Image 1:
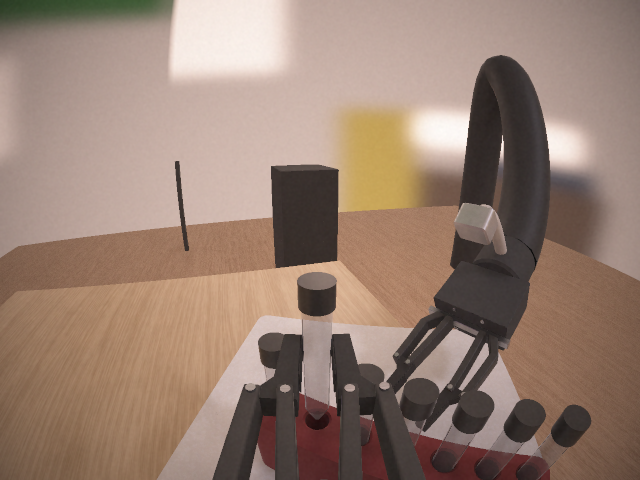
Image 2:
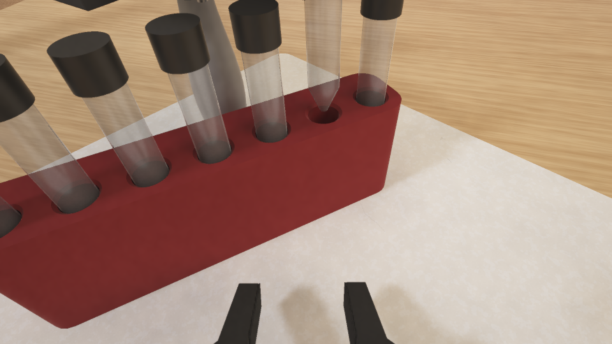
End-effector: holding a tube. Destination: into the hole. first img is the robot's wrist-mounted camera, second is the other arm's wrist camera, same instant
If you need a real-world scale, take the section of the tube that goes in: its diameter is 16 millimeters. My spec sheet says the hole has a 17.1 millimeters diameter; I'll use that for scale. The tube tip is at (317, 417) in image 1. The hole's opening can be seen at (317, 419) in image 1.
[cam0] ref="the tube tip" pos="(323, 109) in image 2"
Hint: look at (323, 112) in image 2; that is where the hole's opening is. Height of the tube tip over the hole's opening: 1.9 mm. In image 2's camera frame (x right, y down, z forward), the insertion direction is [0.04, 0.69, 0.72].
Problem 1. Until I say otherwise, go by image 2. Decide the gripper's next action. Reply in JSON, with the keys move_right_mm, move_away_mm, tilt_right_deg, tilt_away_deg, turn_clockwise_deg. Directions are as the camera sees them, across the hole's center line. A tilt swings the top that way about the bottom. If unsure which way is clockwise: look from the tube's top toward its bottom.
{"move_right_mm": -0.1, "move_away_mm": 0.0, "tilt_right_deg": 0, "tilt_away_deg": 0, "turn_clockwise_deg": 0}
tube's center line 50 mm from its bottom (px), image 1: (317, 368)
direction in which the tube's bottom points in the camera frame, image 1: [0.00, 0.94, 0.33]
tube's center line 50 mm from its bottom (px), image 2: (323, 12)
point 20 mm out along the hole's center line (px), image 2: (323, 79)
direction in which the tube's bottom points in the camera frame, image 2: [0.04, 0.69, 0.72]
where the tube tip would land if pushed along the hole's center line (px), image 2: (323, 112)
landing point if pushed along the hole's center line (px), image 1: (317, 418)
